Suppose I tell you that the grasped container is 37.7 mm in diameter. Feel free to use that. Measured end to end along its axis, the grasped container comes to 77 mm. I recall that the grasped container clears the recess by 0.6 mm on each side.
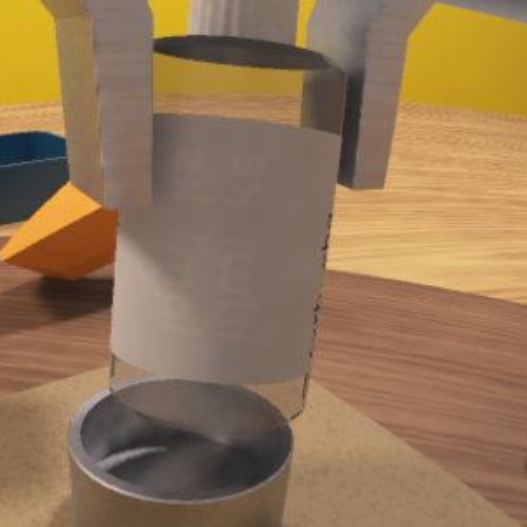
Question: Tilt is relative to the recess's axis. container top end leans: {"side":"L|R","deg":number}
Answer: {"side":"R","deg":3}
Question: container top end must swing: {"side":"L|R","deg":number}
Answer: {"side":"L","deg":3}
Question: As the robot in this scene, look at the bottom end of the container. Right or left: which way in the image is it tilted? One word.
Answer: left
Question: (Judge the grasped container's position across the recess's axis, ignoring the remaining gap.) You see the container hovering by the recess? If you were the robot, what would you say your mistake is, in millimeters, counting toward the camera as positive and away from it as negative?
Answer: -2.4 mm
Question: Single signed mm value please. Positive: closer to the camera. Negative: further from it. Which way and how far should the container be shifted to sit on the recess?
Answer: 2.4
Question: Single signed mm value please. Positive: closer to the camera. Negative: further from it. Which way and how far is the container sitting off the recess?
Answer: -2.4
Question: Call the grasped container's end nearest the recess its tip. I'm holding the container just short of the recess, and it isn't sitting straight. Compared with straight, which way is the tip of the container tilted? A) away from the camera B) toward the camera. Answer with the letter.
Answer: B
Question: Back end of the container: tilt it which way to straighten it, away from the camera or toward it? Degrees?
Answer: Toward the camera, 12°
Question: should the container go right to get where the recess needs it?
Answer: no
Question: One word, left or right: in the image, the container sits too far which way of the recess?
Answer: right
